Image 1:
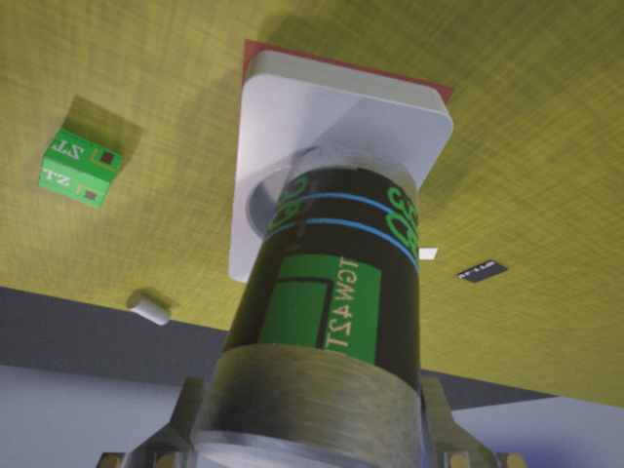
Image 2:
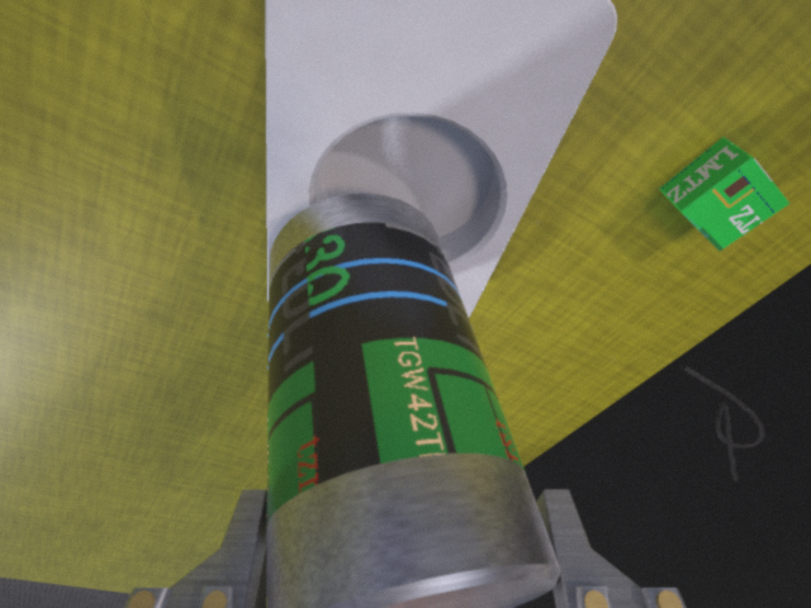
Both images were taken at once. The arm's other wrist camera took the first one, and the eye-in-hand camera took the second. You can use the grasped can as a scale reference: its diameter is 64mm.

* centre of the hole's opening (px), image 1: [310, 215]
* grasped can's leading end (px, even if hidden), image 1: [349, 197]
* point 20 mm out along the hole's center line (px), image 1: [310, 243]
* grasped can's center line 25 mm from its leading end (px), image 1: [342, 235]
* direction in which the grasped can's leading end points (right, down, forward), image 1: [0.19, -0.74, 0.65]
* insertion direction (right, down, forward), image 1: [0.00, -0.75, 0.66]
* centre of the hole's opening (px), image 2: [407, 208]
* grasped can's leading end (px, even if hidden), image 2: [357, 261]
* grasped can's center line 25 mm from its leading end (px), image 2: [365, 311]
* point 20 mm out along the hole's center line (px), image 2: [408, 245]
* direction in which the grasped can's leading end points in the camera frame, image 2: [-0.19, -0.74, 0.65]
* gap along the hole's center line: 0.007 m
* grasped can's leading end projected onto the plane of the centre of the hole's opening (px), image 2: [358, 249]
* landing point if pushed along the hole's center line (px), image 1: [348, 188]

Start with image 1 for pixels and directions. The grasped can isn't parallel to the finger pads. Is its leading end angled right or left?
right

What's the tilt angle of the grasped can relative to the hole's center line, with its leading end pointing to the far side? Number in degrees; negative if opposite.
0.9

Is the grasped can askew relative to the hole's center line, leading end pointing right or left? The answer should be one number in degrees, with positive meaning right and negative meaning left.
10.9

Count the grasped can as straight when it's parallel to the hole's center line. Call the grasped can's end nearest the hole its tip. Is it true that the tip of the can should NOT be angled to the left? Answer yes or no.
no

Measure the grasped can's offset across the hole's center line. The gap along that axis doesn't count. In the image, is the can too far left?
No

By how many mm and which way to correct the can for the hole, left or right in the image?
20 mm left

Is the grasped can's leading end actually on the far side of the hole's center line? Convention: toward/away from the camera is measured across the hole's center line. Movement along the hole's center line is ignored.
no

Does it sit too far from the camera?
No.
